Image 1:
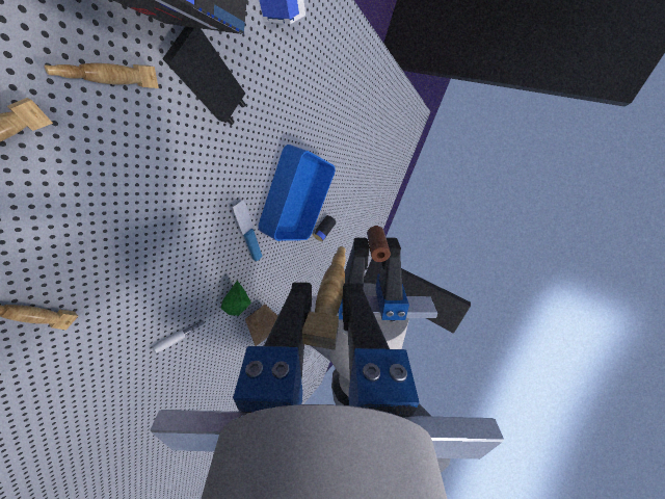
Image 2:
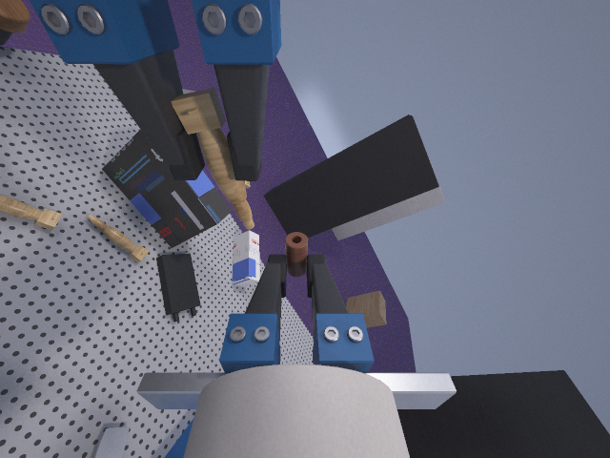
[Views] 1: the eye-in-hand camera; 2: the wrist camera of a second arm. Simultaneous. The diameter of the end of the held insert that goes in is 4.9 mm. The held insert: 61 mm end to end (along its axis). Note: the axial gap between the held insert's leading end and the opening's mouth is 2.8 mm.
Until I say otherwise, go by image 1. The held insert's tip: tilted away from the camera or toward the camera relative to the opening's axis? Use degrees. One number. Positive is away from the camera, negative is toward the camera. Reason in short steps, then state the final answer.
Tip at (341, 249)
50 mm back along its center line: (324, 319)
If it were straight, that would be at (345, 321)
The difference has a component of 3.4 px toward the camera
At about 1.45 px/mm, that's 3.4 / 1.45 = 2.3 mm
Its back end leans asin(2.3 / 50) = 3° that way, so its tip points away from the camera
So: 3

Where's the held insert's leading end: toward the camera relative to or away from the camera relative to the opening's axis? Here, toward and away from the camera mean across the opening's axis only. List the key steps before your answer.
Image 1: tip at (341, 249), opening at (380, 255)
Image 2: tip at (249, 226), opening at (296, 239)
Let g be the gap along the axis, d the offset away from image 1's camera, and s the offset to the right in image 1
s ≈ -22.2 mm
In image 1 it looks -8.1 mm out along the axis: 0.66 g + 0.75 d + 0.08 s = -8.1
In image 2 it looks 6.7 mm out along the axis: 0.7 g - 0.7 d + 0.13 s = 6.7
Solving: g = 2.8 mm, d = -10.9 mm
So: toward

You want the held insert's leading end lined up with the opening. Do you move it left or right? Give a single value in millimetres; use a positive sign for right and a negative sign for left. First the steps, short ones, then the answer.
Tip at (341, 249), opening at (380, 255)
Gap along the axis ≈ 2.8 mm
Pushed straight in, it lands at (341, 246)
Its miss has a component of 37.7 px left
Scale that way ≈ 1.7 px/mm
Offset = 37.7 / 1.7 = 22.2 mm
So: 22.2

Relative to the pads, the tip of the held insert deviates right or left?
right
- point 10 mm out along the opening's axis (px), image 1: (383, 266)
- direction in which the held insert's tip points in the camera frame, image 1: [0.21, -0.60, 0.77]
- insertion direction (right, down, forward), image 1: [0.02, -0.63, 0.78]
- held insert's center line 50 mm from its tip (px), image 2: (207, 127)
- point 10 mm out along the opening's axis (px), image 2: (296, 224)
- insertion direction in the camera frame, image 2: [0.00, 0.72, 0.69]
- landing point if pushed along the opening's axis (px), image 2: (250, 230)

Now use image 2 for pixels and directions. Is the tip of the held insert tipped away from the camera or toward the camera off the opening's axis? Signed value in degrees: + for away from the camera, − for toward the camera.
-2

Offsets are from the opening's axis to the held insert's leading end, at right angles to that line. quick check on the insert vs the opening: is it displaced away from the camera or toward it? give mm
away from the camera, 9.8 mm

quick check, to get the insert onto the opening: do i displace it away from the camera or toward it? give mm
toward the camera, 9.8 mm
